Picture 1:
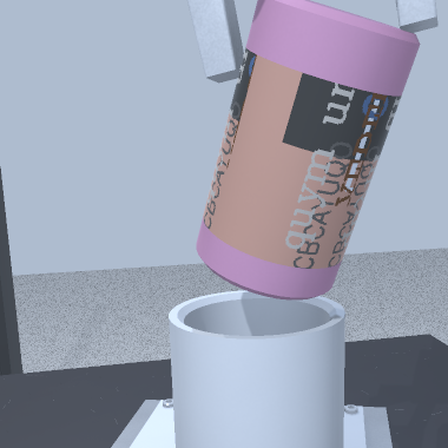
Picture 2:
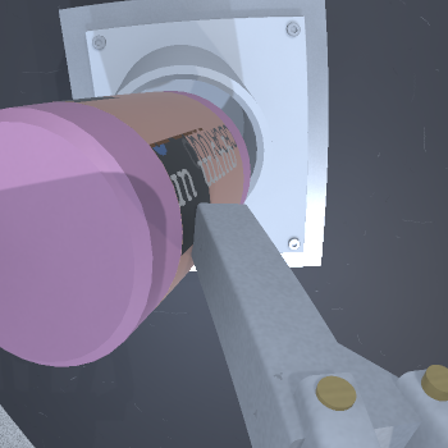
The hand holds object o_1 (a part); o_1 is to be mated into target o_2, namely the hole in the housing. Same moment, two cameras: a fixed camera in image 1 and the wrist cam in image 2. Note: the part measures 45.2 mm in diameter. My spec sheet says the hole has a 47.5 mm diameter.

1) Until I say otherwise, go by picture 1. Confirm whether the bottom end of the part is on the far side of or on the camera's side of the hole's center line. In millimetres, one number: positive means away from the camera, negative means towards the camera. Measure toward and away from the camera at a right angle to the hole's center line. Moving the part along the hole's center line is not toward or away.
-0.8

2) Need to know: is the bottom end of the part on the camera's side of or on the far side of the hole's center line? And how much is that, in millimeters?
0.8 mm to the camera's side

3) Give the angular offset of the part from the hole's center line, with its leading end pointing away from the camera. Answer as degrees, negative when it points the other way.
+13

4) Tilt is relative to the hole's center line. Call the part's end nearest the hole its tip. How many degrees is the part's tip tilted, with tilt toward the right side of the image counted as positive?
-16°

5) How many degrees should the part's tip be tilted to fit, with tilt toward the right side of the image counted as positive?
16°

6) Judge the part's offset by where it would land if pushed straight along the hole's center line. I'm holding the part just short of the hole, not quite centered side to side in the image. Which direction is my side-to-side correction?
Leftward.

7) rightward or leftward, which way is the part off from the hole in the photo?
rightward
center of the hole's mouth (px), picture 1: [256, 311]
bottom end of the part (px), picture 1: [264, 266]
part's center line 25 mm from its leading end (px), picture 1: [286, 194]
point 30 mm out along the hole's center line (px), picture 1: [255, 219]
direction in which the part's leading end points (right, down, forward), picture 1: [-0.27, 0.87, 0.41]
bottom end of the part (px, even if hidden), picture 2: [175, 168]
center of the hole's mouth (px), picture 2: [184, 153]
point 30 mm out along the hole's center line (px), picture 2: [185, 187]
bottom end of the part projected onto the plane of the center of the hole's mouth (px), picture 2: [176, 152]
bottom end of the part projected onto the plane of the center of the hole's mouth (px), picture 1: [264, 311]

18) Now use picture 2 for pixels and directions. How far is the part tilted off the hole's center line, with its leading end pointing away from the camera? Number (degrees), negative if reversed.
+9

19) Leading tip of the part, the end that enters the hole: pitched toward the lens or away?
Away
